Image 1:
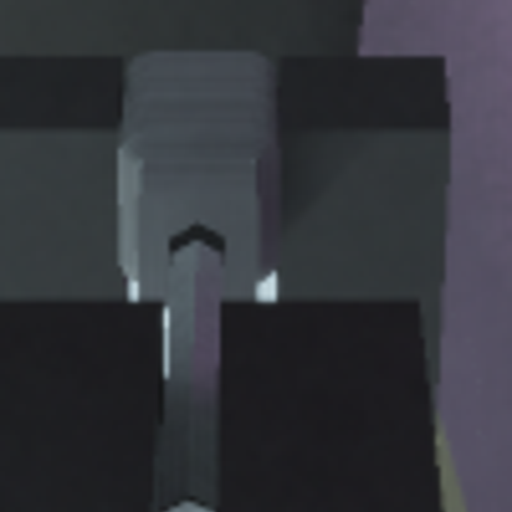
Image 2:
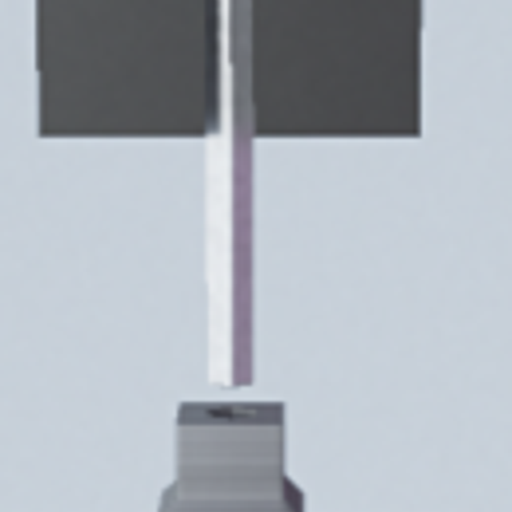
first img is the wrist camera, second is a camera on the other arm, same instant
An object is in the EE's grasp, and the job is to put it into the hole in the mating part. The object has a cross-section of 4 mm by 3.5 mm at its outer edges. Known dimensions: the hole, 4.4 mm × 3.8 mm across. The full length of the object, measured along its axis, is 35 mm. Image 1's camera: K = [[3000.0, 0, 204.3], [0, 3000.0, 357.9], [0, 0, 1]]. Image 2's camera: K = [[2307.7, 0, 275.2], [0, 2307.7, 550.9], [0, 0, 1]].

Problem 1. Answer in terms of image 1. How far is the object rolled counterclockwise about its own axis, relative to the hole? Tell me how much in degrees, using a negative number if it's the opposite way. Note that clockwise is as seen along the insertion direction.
0
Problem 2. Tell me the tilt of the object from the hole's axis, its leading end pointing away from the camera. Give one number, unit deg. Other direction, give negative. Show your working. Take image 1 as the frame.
Leading end at [197, 266]
30 mm back along its center line: [189, 481]
If it were straight, that would be at [189, 481]
The difference has a component of 0.0 px toward the camera
At about 14.78 px/mm, that's 0.0 / 14.78 = 0.0 mm
Its tail end leans asin(0.0 / 30) = 0° that way
=> 0
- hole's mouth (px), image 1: [197, 252]
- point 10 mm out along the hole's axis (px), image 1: [195, 315]
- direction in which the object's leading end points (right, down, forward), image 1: [0.01, -0.45, 0.89]
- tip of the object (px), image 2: [231, 383]
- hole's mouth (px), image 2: [231, 413]
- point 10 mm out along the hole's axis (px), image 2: [231, 283]
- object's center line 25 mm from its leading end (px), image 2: [229, 49]
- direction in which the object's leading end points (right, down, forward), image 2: [0.00, 0.97, 0.26]
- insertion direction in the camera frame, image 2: [0.00, 0.97, 0.26]
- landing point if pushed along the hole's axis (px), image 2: [231, 413]
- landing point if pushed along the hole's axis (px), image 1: [197, 252]
